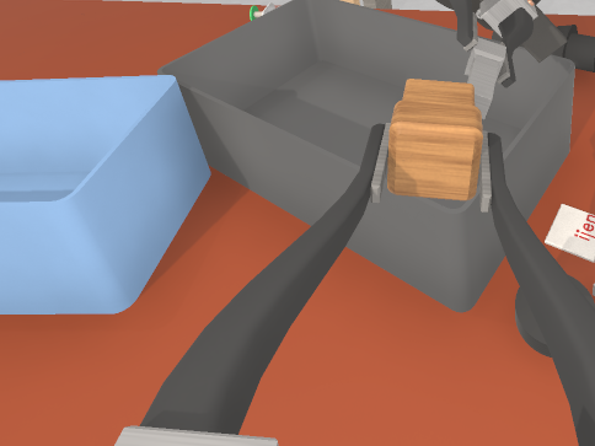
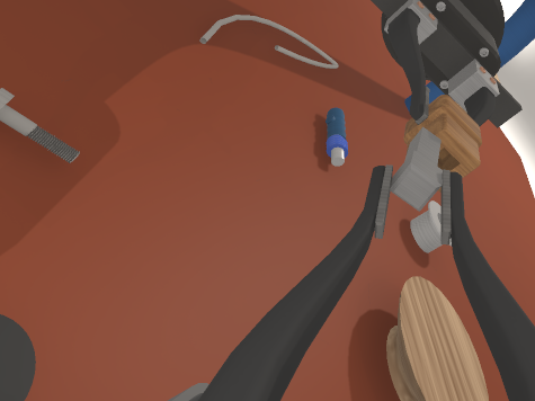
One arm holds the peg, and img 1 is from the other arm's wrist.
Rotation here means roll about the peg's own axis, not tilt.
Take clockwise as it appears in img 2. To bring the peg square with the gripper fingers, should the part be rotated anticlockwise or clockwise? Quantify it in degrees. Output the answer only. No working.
anticlockwise, 32°

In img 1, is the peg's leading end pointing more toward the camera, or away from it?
toward

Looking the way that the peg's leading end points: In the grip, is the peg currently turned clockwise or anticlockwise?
clockwise

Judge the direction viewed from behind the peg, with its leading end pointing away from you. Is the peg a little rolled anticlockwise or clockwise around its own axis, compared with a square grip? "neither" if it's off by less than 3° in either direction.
clockwise
